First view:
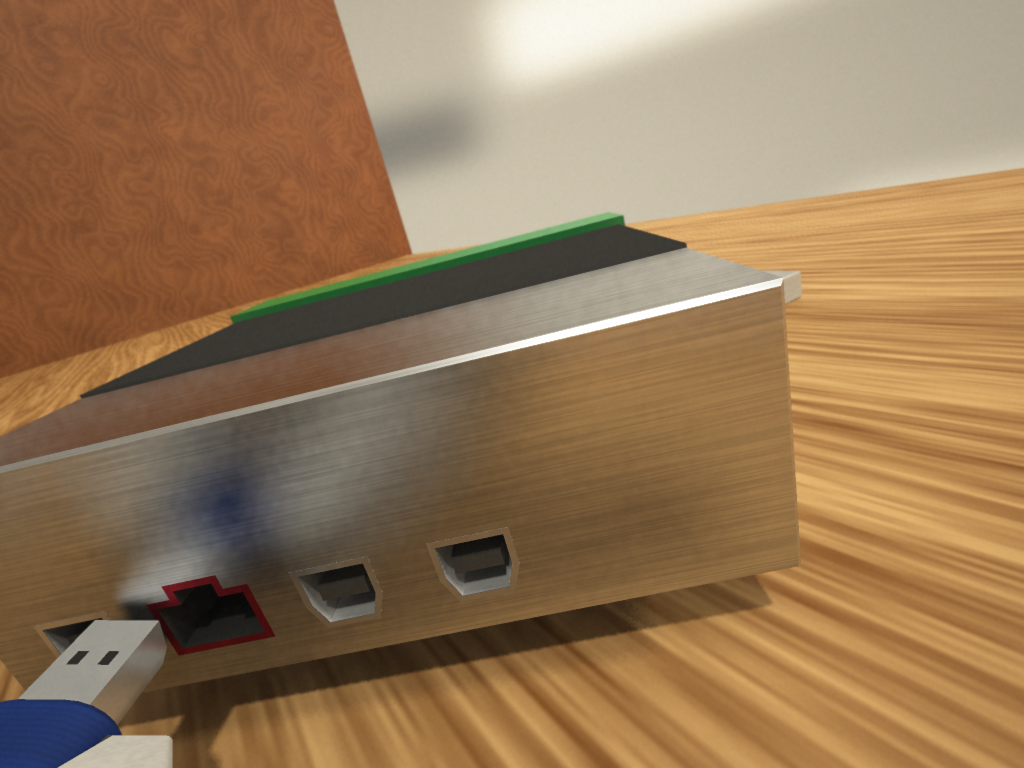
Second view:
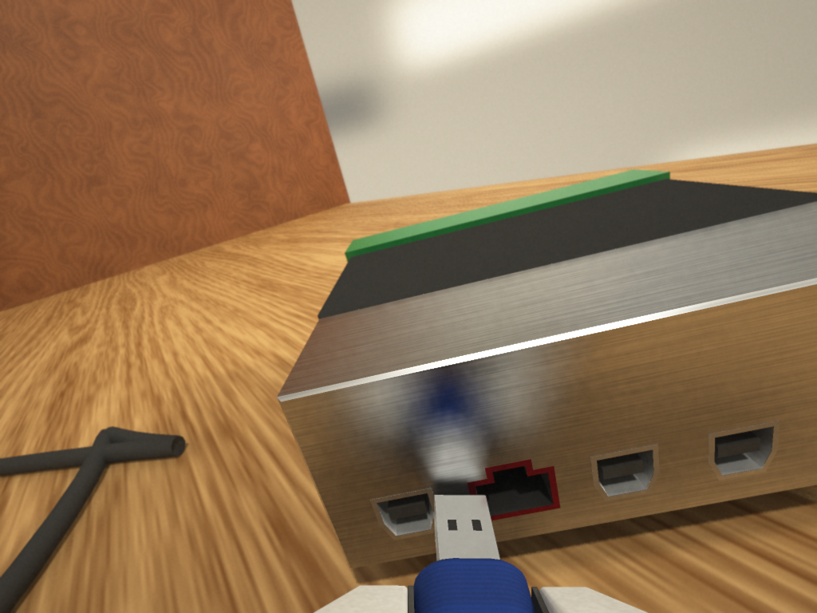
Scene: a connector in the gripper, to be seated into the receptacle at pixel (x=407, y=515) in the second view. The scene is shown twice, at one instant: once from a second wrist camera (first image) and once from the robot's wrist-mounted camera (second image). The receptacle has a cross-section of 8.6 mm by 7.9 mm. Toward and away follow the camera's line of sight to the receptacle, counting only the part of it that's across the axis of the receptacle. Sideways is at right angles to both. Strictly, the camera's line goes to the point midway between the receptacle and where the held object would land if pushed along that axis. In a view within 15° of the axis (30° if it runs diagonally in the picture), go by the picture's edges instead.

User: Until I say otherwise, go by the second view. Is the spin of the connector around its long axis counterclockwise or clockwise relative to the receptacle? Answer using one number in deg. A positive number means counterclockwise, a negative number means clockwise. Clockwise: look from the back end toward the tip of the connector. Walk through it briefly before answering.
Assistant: Across its tip, its midline runs from (433, 511) to (483, 511)
Matched to the receptacle, that would run from (434, 516) to (483, 506)
So it's rolled about 15° clockwise
Final answer: -15
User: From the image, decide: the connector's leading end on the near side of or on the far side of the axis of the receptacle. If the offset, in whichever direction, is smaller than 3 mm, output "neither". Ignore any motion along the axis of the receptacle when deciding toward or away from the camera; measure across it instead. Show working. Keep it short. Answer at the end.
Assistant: The second view: tip at (458, 511), receptacle at (407, 515)
The first view: tip at (135, 640), receptacle at (88, 645)
Let g be the gap along the axis, d the offset away from the second view's camera, and s the offset to the right in the second view
s ≈ 8.3 mm
In the second view it looks -0.6 mm out along the axis: 0.74 g + 0.67 d - 0.05 s = -0.6
In the first view it looks 3.9 mm across the axis (right is positive): 0.76 d + 0.65 s = 3.9
Solving: g = 1.5 mm, d = -2.0 mm
Final answer: neither
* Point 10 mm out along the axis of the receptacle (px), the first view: (19, 718)
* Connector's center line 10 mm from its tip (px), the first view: (72, 716)
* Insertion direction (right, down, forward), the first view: [0.00, -0.35, 0.94]
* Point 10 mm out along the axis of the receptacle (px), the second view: (407, 573)
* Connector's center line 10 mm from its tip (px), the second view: (467, 571)
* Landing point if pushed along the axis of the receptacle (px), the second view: (457, 503)
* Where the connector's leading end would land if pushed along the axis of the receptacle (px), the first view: (144, 630)
